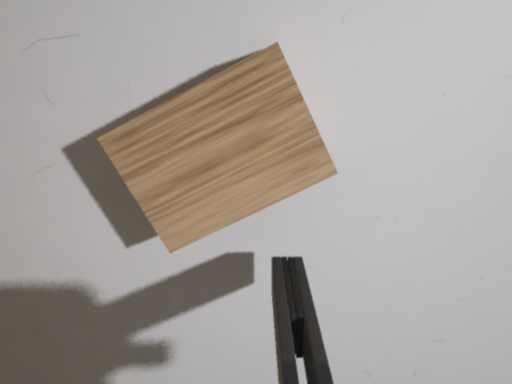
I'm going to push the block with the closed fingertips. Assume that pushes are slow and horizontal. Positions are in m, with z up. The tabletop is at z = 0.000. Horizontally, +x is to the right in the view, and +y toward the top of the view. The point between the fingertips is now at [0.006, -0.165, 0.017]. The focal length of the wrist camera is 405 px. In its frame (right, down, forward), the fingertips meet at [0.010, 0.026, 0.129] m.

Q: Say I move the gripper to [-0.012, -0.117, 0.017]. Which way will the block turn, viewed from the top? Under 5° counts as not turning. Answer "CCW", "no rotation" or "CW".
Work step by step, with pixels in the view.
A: The push goes from [286, 273] to [228, 121].
In the view, it goes mostly up.
The center of mass is at [222, 148]. Projected to the push's height, it's at [220, 152].
The push's line passes right of the center of mass.
Pushing up, right of the center of mass, turns it counterclockwise.
Answer: CCW

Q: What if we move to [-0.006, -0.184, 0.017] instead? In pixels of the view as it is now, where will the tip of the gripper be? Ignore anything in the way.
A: [251, 325]

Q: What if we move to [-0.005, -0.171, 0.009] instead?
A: [253, 276]

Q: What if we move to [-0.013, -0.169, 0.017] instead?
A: [227, 284]

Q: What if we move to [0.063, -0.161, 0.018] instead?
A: [470, 264]
